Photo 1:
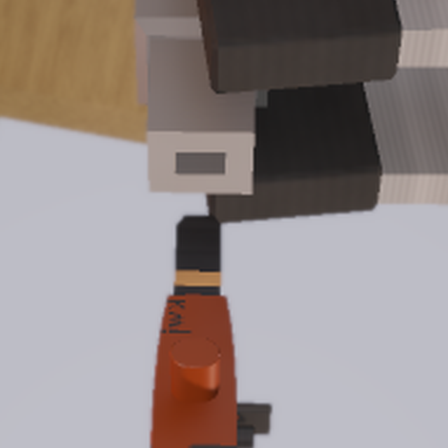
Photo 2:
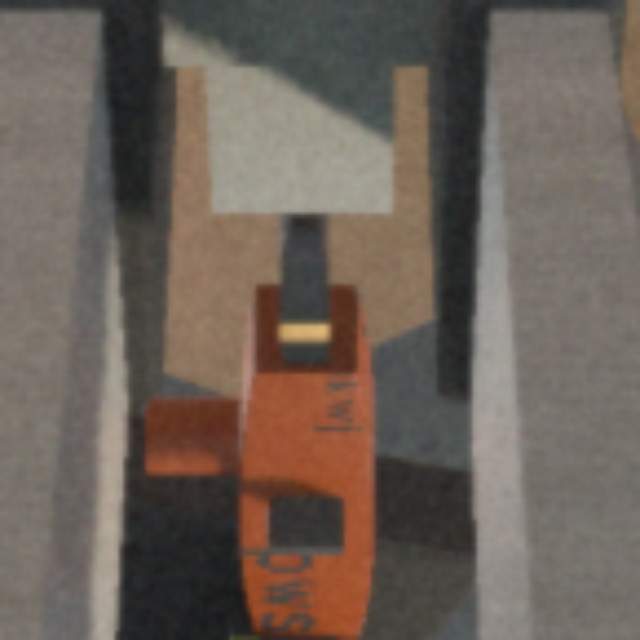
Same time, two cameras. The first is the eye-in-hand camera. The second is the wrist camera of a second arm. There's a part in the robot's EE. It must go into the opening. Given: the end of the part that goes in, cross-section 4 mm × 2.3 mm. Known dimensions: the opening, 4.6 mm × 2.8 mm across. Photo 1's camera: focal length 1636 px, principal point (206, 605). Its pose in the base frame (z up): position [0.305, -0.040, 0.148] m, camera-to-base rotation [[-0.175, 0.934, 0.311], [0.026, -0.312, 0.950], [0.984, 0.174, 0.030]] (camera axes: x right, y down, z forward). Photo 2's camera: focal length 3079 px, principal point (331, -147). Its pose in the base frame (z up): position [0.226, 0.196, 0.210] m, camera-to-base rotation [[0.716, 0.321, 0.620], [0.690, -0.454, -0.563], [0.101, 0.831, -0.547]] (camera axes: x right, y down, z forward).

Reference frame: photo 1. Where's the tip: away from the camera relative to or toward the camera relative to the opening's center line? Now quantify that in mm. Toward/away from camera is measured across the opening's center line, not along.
0 mm
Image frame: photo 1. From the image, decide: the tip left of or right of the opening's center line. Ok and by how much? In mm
0 mm
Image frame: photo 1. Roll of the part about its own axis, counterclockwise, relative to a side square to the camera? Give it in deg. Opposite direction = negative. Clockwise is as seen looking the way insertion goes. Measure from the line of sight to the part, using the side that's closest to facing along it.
+0.6
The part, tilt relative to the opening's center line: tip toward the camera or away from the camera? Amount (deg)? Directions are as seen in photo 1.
0.0 degrees
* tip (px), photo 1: (199, 220)
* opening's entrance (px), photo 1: (200, 163)
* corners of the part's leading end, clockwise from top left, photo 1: (185, 214), (213, 214), (212, 225), (185, 225)
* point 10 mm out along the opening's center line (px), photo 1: (198, 249)
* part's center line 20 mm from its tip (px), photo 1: (195, 406)
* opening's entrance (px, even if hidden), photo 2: (302, 122)
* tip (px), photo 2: (303, 207)
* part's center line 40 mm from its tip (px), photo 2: (308, 612)
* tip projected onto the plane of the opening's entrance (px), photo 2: (302, 122)
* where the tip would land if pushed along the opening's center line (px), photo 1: (200, 163)
